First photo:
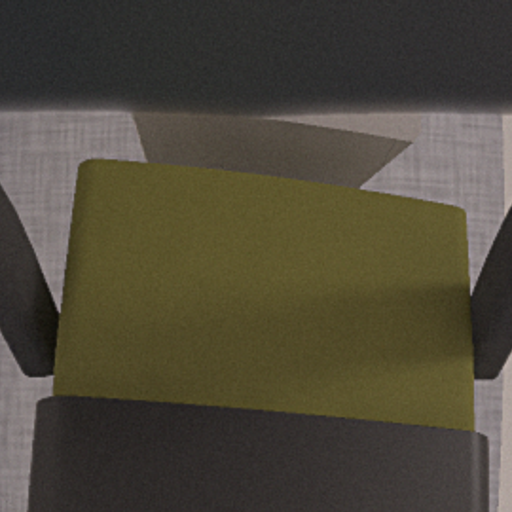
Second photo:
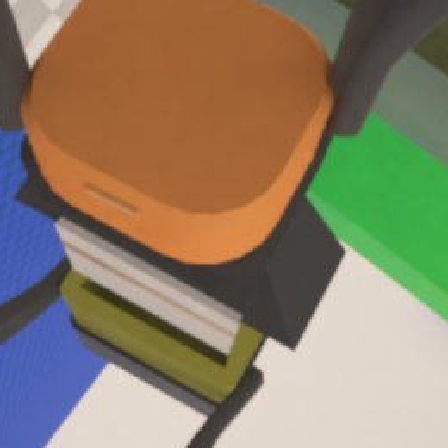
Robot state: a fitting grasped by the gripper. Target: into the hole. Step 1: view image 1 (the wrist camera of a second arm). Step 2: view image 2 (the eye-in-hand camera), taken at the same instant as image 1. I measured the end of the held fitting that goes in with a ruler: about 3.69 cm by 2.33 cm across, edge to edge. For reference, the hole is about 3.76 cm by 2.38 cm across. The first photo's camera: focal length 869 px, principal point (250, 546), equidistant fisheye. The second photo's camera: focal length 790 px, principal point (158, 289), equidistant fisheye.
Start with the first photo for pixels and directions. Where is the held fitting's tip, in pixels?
(258, 165)
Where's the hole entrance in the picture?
(257, 238)
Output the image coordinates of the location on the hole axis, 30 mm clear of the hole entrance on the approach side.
(264, 56)
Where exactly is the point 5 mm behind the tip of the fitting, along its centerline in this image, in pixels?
(259, 134)
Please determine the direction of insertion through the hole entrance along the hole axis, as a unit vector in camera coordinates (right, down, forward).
[-0.04, 0.99, -0.12]
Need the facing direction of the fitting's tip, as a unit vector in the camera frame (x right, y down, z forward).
[-0.03, 0.99, -0.12]
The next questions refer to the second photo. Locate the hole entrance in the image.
(177, 282)
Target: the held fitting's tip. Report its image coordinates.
(177, 266)
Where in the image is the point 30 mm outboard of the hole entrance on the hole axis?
(178, 238)
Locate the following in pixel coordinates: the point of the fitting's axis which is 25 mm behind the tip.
(177, 226)
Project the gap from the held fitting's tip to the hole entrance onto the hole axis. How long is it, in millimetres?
11 mm
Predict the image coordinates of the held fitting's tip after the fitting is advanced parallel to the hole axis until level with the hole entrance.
(177, 281)
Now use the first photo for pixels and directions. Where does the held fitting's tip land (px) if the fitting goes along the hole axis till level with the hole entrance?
(255, 239)
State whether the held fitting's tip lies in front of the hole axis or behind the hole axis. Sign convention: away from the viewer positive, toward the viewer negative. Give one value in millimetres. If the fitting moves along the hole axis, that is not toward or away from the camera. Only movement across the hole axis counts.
0
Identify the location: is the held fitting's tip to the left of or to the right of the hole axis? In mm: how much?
0 mm
